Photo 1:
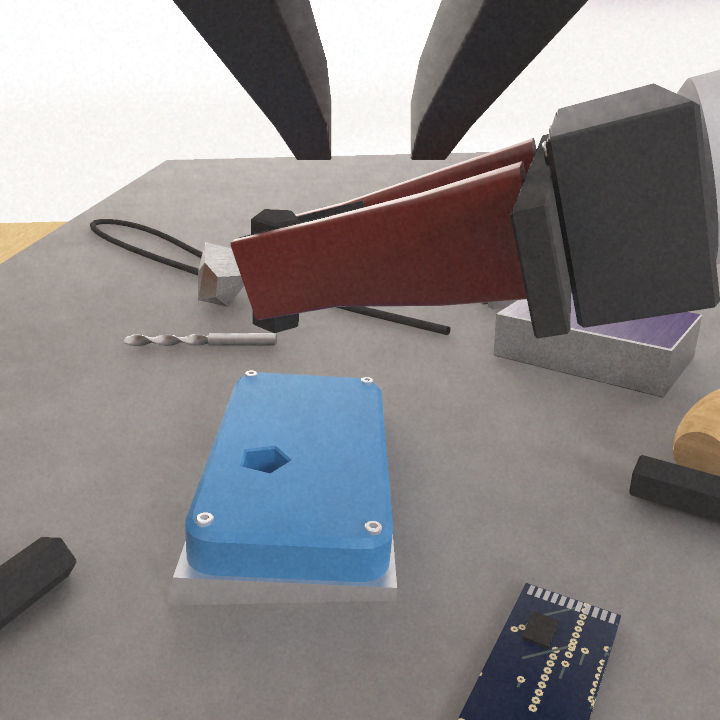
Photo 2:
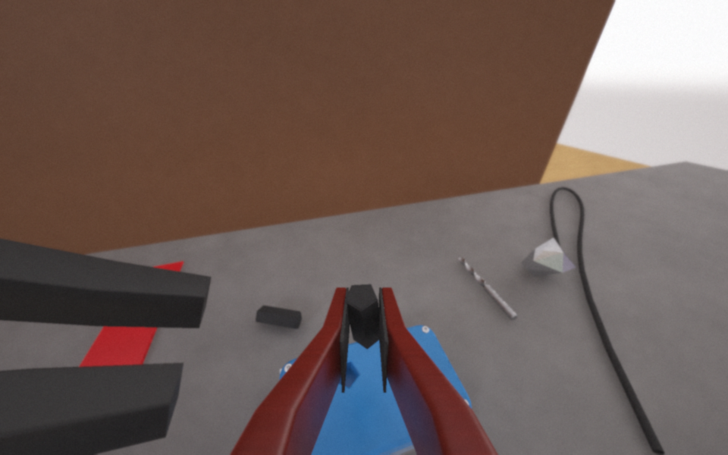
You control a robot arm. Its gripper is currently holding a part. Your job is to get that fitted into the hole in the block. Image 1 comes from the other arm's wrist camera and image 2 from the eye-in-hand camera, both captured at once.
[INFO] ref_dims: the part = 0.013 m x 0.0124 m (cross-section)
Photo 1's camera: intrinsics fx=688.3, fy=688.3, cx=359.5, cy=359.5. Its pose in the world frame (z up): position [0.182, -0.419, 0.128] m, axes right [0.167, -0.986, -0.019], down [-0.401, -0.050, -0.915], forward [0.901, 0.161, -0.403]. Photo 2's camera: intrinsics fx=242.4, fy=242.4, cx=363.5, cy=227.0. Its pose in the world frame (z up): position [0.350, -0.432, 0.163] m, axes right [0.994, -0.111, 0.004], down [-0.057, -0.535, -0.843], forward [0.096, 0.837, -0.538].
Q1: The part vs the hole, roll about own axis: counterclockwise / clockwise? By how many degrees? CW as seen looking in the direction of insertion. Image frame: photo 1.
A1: Clockwise, 16 degrees

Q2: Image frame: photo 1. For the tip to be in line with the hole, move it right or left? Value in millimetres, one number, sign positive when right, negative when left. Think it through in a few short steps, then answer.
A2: Tip at [276, 323], hole at [264, 458]
Gap along the axis ≈ 38.8 mm
Pushed straight in, it lands at [273, 440]
Its miss has a component of 8.9 px right
Scale that way ≈ 3.34 px/mm
Offset = 8.9 / 3.34 = 2.7 mm
Answer: -2.7

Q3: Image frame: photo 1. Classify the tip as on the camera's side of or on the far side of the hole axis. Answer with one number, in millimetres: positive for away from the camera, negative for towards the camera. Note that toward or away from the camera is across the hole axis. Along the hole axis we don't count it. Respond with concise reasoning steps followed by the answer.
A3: Photo 1: tip at [276, 323], hole at [264, 458]
Photo 2: tip at [367, 335], hole at [346, 373]
Let g be the gap along the axis, d the offset away from photo 1's camera, and s the offset to the right in photo 1
s ≈ 2.7 mm
In photo 1 it looks 38.3 mm out along the axis: 0.85 g + 0.53 d = 38.3
In photo 2 it looks 10.5 mm across the axis (right is positive): 0.96 d + 0.29 s = 10.5
Solving: g = 38.7 mm, d = 10.1 mm
Answer: 10.1

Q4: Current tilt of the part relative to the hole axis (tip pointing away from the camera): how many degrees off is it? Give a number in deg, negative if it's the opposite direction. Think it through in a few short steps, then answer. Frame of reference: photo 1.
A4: If it were straight, the part would be seen about 69° from end-on
It's seen about 62° from end-on
Its tail end leans 69 - 62 = 7° towards the camera, so its tip points away from the camera
Answer: 7
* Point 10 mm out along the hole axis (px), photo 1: [265, 429]
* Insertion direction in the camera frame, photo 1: [-0.07, 0.91, 0.40]
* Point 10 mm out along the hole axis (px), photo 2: [346, 365]
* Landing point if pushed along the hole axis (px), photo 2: [364, 371]
